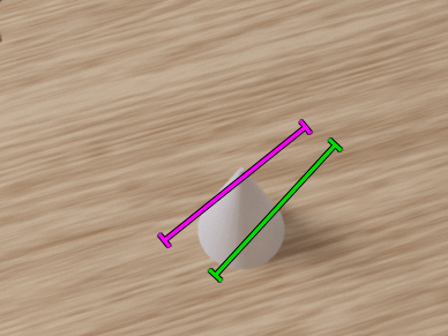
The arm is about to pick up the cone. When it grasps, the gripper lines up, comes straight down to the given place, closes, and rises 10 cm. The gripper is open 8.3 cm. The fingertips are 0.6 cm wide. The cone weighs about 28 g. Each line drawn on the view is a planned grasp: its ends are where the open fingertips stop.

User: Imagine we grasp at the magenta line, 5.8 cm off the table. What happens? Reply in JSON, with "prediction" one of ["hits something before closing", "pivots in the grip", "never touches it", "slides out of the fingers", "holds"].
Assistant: {"prediction": "holds"}
